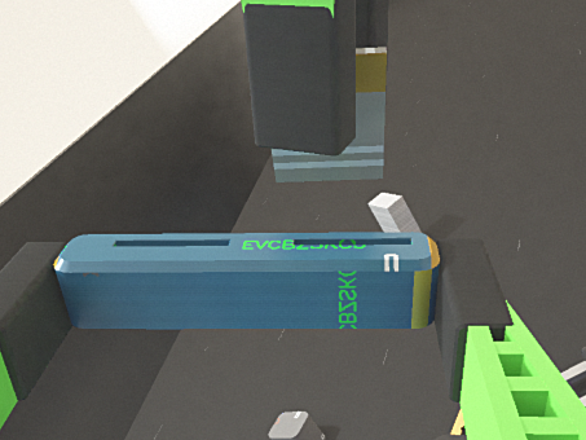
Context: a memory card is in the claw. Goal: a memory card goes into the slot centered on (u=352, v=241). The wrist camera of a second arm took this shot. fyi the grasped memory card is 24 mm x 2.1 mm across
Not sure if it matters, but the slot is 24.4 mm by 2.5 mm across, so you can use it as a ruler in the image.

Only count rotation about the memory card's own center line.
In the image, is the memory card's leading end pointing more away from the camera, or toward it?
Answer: away
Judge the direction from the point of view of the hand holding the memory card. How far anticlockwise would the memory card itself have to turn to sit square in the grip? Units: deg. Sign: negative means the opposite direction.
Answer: -21
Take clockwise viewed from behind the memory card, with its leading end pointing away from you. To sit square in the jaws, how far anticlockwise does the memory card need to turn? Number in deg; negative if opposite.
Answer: -21
